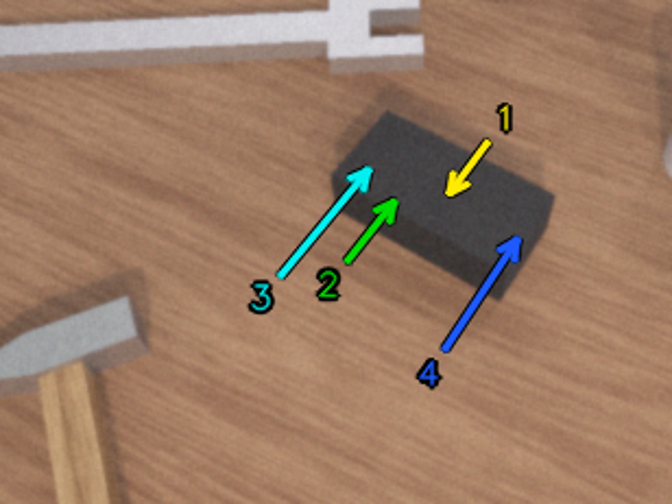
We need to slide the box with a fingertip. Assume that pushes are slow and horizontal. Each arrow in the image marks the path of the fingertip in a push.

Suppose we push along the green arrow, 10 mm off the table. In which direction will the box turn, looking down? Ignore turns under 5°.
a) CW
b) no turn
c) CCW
a
